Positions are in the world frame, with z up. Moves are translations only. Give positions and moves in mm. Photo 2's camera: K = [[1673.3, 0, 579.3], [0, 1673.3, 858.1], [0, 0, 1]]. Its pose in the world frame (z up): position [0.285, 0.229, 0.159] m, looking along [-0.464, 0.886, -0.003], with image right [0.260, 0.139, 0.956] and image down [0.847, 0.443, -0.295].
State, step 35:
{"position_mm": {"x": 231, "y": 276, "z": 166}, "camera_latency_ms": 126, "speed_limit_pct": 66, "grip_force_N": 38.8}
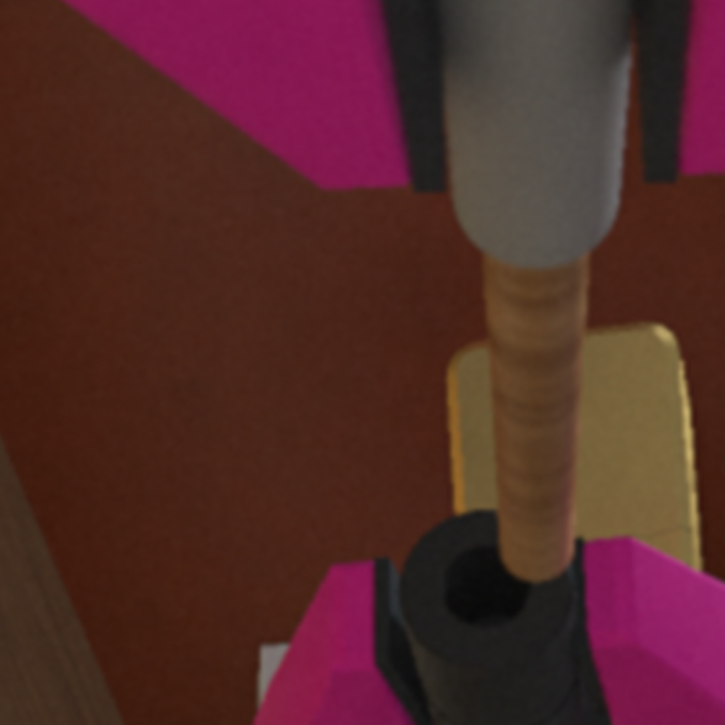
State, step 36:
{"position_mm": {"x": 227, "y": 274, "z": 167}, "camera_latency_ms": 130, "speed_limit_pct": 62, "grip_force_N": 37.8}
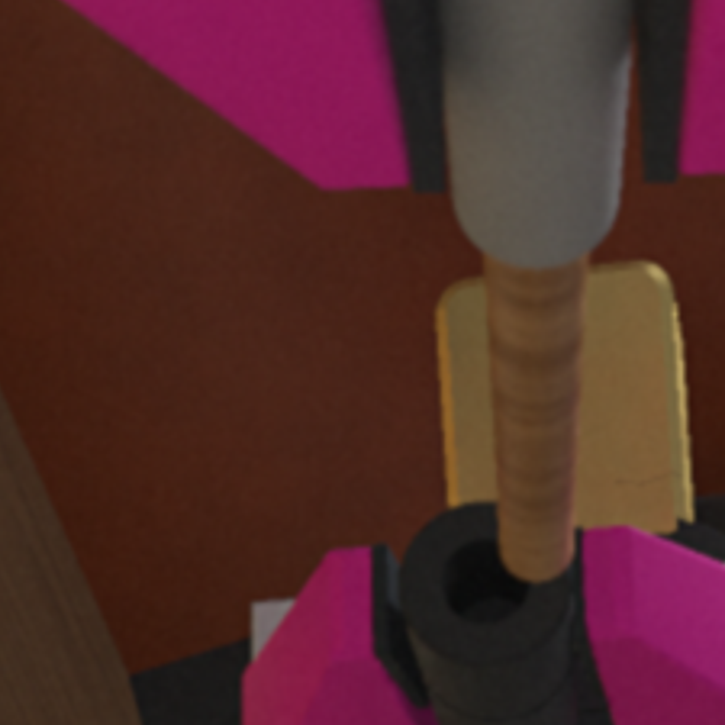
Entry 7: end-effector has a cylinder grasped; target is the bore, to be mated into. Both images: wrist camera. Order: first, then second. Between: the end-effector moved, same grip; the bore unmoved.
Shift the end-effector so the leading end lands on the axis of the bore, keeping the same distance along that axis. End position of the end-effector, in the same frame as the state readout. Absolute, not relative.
{"x": 226, "y": 274, "z": 163}
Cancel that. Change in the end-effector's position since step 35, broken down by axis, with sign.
{"x": -4, "y": -2, "z": 1}
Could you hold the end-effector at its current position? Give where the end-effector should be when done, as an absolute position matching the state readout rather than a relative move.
{"x": 227, "y": 274, "z": 167}
